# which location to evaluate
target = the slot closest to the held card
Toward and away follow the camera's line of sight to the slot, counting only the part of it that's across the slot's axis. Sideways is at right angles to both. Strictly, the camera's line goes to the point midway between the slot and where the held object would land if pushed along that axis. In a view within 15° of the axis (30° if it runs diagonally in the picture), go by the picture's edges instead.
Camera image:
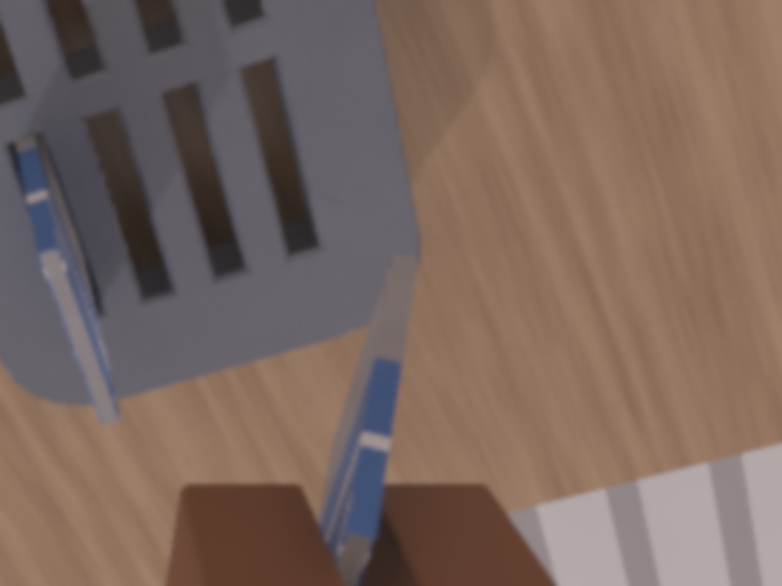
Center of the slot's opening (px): [283, 162]
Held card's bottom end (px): [373, 352]
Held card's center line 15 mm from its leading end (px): [352, 472]
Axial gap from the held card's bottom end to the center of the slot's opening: 32 mm
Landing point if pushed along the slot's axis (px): [288, 164]
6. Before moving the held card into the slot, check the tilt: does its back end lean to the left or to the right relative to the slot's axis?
Left
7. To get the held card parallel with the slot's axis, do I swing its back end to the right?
Yes
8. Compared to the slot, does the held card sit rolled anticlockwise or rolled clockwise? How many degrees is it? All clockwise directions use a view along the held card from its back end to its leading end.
21.7° clockwise
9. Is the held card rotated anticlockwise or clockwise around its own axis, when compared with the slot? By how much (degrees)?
21.7° clockwise
